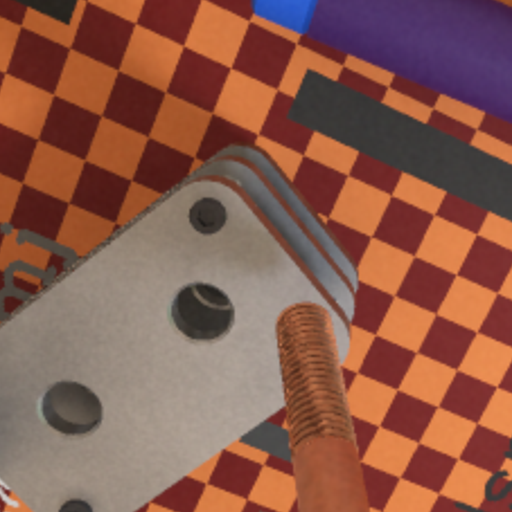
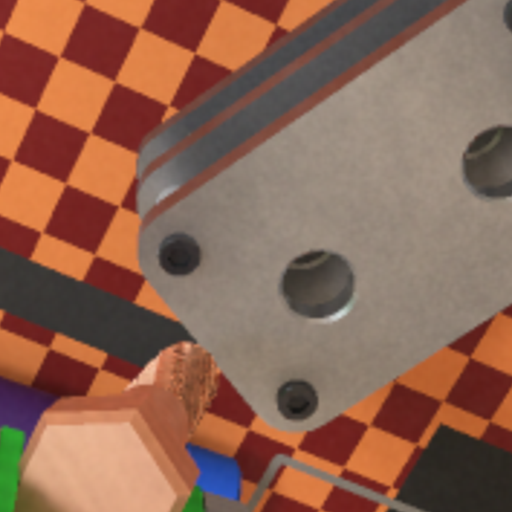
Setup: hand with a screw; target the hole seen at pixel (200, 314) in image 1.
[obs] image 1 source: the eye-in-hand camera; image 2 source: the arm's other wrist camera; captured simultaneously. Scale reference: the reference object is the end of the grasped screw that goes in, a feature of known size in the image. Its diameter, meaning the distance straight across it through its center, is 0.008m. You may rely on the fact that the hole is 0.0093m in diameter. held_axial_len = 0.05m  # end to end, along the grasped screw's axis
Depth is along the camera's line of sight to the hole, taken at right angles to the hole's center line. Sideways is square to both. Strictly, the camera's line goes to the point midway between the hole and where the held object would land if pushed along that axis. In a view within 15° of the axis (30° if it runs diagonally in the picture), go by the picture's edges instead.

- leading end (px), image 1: [303, 323]
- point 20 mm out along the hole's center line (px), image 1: [171, 364]
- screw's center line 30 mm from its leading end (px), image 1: [330, 488]
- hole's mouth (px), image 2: [319, 287]
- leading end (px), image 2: [185, 376]
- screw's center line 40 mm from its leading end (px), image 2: [118, 464]
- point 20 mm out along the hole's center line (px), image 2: [345, 366]
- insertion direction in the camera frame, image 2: [-0.03, -0.31, 0.95]
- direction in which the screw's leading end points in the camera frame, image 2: [0.15, 0.02, 0.99]
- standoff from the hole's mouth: 14.9 mm
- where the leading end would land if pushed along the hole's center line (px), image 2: [181, 316]
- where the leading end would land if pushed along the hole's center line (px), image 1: [312, 289]
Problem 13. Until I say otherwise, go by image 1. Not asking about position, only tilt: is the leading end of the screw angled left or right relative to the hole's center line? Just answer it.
left
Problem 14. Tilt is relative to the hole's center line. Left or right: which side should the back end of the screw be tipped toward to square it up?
Left
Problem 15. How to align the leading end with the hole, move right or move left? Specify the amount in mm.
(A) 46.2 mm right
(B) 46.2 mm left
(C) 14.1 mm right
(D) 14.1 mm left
D
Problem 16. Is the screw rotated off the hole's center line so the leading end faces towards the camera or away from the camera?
towards
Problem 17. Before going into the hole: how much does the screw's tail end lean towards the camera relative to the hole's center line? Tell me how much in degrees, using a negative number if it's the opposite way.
-13.4
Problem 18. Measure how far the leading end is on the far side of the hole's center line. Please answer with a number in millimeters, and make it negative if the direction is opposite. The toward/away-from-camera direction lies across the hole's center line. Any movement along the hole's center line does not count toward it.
-10.9
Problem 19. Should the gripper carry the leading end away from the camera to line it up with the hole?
yes
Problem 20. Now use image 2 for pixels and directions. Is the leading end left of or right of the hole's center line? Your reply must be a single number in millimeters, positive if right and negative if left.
-17.8
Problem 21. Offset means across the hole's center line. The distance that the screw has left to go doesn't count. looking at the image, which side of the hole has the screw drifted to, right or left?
left
